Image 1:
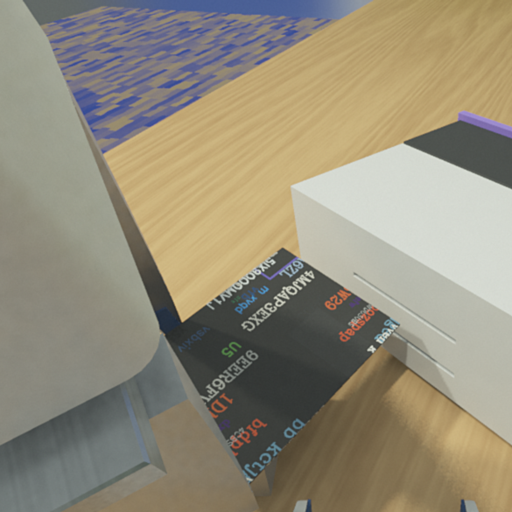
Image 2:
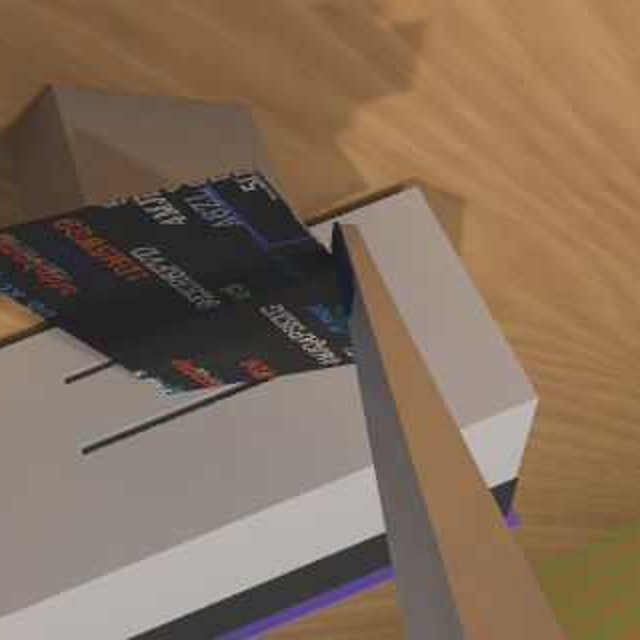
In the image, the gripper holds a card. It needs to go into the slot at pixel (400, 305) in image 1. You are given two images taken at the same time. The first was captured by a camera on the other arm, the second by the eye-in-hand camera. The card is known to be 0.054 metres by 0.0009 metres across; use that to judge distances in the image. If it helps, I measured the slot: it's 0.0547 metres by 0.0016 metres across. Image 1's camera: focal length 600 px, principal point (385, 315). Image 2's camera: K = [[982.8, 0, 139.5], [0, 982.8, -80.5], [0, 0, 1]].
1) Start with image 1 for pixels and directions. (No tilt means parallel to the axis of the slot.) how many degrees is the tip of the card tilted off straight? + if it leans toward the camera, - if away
-10°
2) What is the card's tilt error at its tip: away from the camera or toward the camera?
The tip is off by 10° away from the camera.
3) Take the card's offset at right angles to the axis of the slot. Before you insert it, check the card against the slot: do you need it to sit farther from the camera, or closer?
Closer
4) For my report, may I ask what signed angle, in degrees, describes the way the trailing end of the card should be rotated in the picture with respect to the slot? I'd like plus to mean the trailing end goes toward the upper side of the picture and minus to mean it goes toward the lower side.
+12°
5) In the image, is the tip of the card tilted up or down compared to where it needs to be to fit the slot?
up
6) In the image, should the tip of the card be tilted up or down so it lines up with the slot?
down
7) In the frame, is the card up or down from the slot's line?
It's up from the line in the frame.
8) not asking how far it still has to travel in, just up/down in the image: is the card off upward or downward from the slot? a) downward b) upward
b
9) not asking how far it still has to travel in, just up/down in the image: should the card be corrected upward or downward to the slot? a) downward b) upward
a
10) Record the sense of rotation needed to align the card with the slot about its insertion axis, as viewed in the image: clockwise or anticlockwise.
anticlockwise
